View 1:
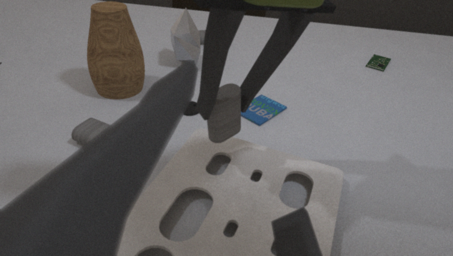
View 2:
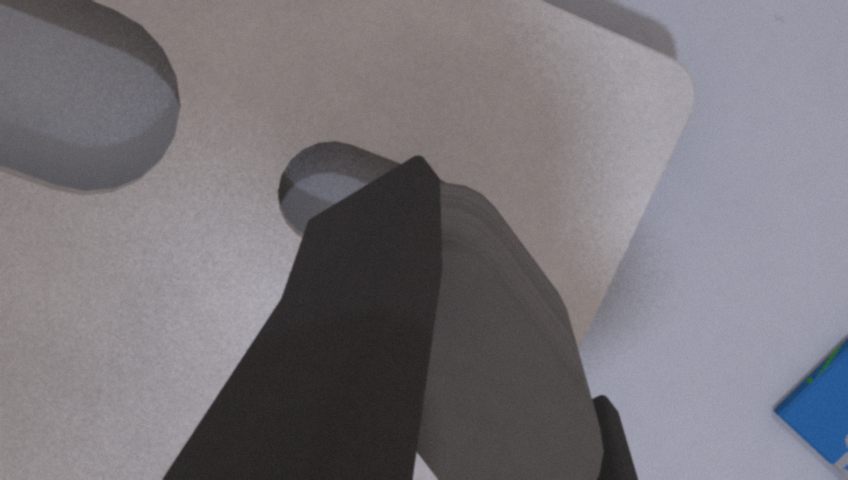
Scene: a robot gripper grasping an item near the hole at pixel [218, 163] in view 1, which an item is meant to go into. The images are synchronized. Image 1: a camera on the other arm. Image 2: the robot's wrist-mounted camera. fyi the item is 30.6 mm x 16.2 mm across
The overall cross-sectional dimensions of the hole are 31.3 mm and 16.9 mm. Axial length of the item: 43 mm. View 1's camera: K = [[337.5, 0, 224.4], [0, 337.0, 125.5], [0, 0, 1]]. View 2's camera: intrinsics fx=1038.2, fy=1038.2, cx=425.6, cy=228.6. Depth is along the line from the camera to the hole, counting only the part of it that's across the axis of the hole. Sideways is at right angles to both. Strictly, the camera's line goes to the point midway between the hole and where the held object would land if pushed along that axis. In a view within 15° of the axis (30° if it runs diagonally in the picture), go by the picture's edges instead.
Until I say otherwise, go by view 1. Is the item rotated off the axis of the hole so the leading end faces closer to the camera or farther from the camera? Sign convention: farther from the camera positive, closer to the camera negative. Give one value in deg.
10.7
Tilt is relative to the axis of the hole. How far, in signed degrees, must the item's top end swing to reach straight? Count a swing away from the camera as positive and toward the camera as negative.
+10.7°
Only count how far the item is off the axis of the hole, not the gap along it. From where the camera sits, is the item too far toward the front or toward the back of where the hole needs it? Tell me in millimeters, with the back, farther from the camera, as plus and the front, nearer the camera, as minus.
+12.4 mm
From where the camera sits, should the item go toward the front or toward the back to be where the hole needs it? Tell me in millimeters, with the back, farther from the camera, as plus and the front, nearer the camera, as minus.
-12.4 mm
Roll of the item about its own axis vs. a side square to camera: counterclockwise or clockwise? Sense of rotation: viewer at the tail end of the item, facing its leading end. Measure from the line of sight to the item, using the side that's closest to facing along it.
Counterclockwise
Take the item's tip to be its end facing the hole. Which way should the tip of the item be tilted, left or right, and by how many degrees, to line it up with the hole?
Left, 4.9 degrees
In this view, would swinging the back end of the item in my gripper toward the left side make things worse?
Yes
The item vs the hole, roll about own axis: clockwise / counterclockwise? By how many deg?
Clockwise, 30.6°
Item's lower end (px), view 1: [224, 132]
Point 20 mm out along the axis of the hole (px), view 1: [219, 145]
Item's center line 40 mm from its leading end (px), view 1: [223, 97]
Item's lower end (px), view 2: [478, 284]
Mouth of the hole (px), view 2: [375, 210]
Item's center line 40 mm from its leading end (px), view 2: [474, 380]
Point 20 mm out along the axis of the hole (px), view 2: [386, 248]
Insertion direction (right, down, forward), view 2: [-0.12, -0.28, 0.95]
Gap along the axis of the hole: 0.0252 m
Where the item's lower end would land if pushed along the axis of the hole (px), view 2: [451, 232]
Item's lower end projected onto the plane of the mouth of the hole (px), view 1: [223, 154]
